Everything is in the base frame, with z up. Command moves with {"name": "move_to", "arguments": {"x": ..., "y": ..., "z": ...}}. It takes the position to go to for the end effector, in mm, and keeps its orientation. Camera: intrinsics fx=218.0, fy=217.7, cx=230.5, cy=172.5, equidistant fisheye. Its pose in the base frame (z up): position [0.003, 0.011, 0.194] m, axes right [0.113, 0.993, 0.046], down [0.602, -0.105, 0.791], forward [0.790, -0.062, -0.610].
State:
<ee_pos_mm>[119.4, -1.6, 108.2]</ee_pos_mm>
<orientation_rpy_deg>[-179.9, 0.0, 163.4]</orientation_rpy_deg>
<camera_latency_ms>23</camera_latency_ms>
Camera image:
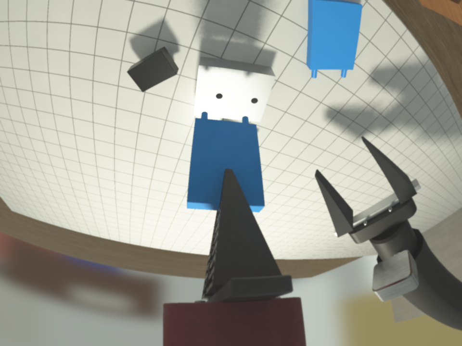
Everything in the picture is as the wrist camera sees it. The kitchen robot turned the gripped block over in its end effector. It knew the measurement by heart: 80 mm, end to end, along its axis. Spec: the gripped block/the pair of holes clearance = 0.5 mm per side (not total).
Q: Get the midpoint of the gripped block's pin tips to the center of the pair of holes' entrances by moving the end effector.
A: {"name": "move_to", "arguments": {"x": 123.5, "y": 9.9, "z": 78.3}}
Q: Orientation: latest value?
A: [-179.9, 0.0, 163.4]
